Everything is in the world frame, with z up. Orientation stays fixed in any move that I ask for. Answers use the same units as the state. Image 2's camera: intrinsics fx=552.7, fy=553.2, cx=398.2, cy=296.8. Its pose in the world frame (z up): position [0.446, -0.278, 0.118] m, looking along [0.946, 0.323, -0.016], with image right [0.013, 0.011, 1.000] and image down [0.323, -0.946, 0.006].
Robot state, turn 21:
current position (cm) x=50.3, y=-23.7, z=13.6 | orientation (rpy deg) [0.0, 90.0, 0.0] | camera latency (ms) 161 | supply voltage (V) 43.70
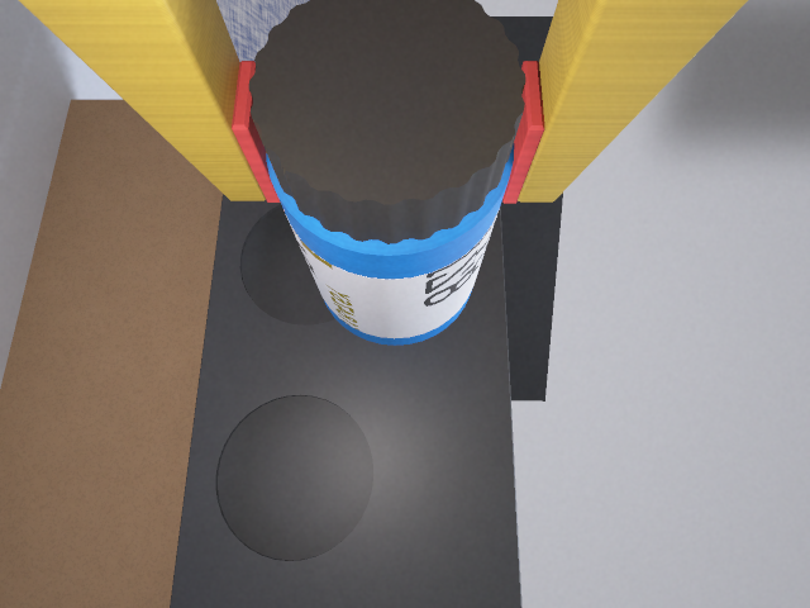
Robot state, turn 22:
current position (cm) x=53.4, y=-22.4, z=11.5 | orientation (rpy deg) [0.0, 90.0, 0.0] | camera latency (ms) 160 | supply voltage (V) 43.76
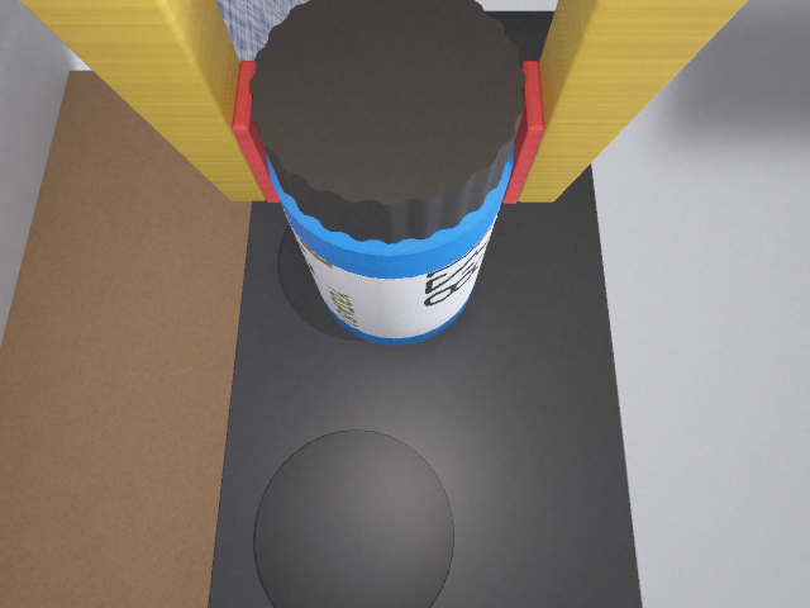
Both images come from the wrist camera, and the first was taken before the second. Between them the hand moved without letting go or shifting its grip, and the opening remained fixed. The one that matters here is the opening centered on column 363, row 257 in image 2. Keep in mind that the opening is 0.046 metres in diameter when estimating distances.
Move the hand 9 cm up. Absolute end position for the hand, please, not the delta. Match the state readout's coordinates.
x=53.4, y=-22.4, z=20.5

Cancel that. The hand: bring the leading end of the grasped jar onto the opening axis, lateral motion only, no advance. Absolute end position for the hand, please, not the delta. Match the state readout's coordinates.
x=53.4, y=-21.9, z=10.6
